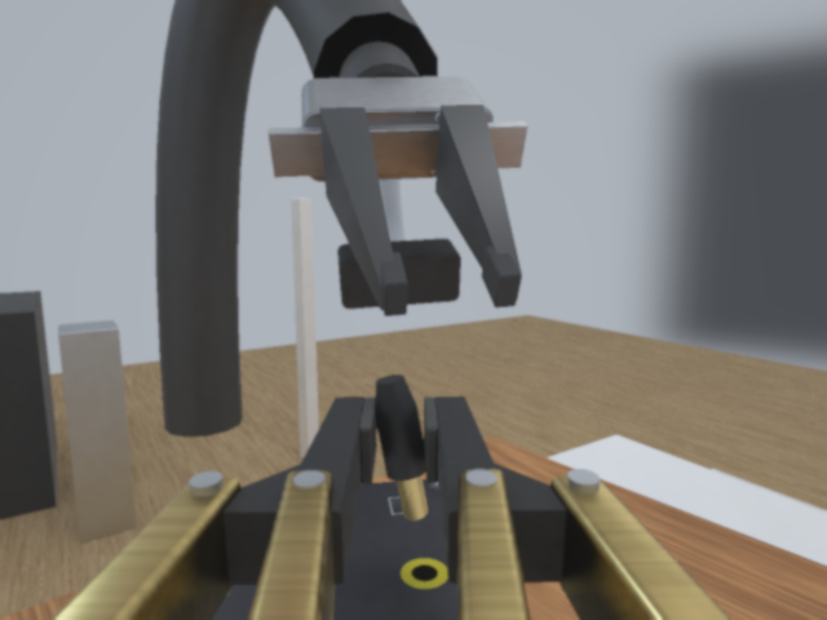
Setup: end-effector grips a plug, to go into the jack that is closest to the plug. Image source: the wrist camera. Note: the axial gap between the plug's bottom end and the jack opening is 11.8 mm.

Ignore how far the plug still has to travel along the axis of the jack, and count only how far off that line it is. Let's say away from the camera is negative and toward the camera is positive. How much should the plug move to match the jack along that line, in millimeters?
+3 mm
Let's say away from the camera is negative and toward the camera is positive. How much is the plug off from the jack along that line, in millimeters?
-3 mm
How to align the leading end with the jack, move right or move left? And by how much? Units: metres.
0.002 m right
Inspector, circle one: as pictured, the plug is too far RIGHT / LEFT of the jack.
Left
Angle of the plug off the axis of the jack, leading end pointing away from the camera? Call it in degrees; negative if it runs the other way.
0
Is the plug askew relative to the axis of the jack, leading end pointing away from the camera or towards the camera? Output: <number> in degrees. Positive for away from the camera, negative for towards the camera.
0
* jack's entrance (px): [424, 573]
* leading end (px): [416, 516]
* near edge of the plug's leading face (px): [416, 521]
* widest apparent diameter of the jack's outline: 27 px
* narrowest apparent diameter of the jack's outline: 17 px
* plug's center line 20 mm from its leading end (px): [400, 431]
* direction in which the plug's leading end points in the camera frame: [0.18, 0.97, 0.16]
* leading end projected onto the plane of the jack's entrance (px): [416, 565]
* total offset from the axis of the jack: 0.003 m
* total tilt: 10°
